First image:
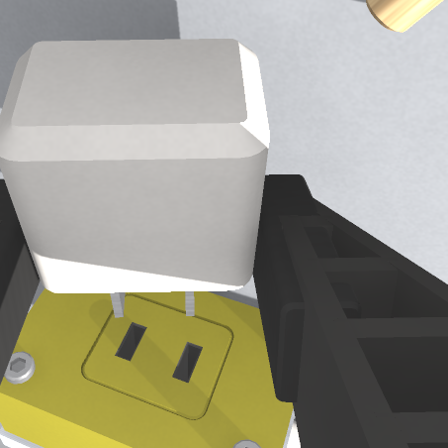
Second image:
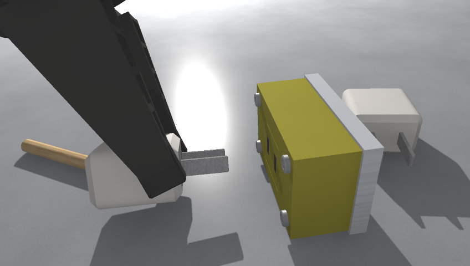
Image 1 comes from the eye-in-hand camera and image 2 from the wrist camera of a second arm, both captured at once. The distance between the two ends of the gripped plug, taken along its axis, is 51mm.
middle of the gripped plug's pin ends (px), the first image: [155, 302]
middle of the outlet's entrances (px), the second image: [271, 154]
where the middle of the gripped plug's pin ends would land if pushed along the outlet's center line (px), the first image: [158, 353]
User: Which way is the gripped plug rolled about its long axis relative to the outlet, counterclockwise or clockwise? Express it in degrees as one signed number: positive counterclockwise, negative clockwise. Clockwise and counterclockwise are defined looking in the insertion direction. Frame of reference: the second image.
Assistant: +22
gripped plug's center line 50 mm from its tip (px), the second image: [100, 171]
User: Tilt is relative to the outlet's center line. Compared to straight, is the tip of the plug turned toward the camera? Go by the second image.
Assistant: No
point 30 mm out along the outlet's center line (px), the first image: [153, 263]
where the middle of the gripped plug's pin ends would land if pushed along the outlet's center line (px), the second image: [271, 153]
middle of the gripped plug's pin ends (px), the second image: [226, 159]
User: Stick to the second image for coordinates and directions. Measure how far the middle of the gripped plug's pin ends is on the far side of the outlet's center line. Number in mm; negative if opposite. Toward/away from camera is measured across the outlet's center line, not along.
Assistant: -0.2
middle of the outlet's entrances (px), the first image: [159, 351]
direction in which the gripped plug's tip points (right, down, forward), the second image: [0.99, -0.08, 0.11]
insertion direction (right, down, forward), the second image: [0.99, -0.13, 0.09]
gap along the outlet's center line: 18.7 mm
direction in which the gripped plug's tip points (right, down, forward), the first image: [0.01, 0.68, 0.73]
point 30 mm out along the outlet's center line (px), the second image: [199, 164]
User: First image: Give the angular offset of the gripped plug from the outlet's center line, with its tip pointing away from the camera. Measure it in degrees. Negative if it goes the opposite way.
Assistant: +2
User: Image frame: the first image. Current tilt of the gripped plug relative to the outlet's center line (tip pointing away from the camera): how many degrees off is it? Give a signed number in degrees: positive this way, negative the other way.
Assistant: +2
